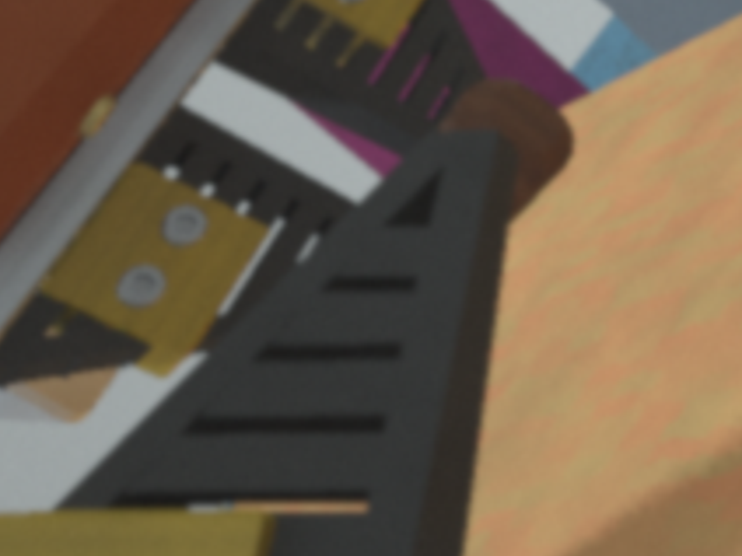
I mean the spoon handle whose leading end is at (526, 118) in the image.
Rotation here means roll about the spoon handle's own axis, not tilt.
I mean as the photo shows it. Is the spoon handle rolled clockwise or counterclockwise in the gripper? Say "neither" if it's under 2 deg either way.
clockwise

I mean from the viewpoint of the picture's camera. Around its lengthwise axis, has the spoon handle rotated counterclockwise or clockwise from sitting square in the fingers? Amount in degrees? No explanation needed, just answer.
clockwise, 9 deg

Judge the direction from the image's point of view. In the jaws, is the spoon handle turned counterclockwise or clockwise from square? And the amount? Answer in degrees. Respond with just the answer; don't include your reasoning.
clockwise, 9 deg
